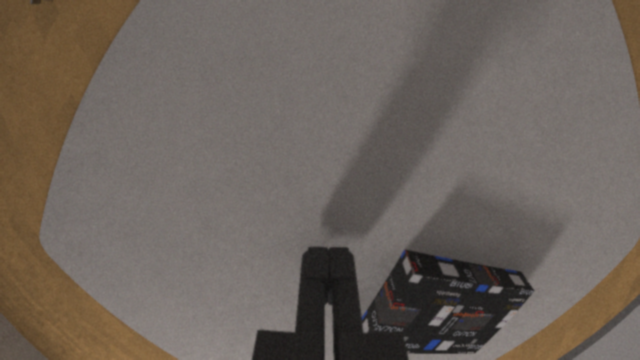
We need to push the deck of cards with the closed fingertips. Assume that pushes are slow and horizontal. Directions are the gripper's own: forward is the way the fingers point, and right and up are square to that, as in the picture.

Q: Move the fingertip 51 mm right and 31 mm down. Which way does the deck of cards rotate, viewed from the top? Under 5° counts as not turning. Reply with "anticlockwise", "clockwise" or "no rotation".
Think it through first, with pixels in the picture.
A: The push goes from [327, 261] to [418, 301].
In the picture, it goes mostly right.
The center of mass is at [448, 312].
The push's line passes through the center of mass.
Pushing right, through the center of mass, slides it with almost no turn.
Answer: no rotation
